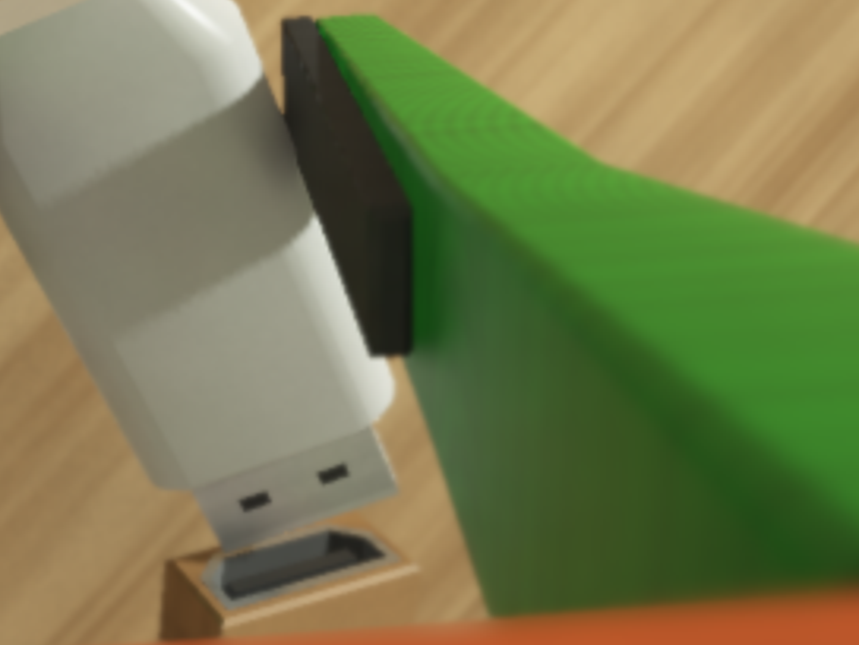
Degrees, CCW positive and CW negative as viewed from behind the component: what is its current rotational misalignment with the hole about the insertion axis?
-26.0°
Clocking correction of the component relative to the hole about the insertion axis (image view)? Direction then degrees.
CCW 26.0 deg
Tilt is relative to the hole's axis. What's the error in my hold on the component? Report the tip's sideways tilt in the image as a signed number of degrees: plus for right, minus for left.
23.3°
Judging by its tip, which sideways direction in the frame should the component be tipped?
Left
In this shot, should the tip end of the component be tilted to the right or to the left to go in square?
It should be tilted to the left.
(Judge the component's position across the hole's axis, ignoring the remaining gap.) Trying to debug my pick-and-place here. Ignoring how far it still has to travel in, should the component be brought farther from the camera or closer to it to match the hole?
Closer
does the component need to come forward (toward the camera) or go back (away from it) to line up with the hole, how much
forward, 1 mm
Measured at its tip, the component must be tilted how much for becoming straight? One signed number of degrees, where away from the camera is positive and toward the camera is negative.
-17.8°
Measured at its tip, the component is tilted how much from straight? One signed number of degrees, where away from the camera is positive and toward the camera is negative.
+17.8°
